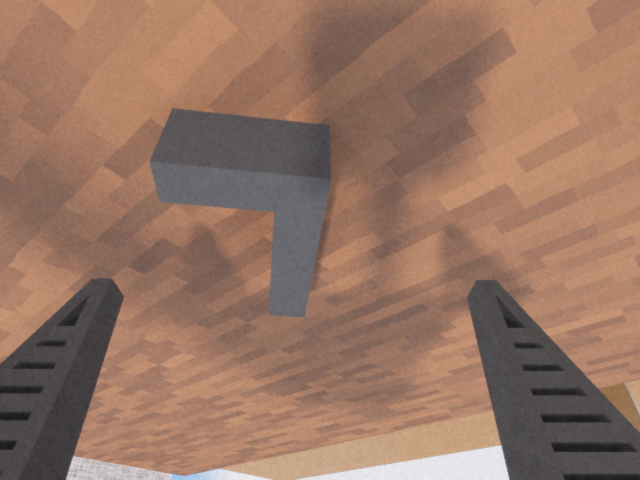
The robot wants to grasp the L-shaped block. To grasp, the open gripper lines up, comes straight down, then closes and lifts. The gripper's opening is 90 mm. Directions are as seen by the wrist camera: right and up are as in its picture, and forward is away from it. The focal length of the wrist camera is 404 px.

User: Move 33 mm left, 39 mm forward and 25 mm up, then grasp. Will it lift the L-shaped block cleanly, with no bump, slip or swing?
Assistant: Yes.
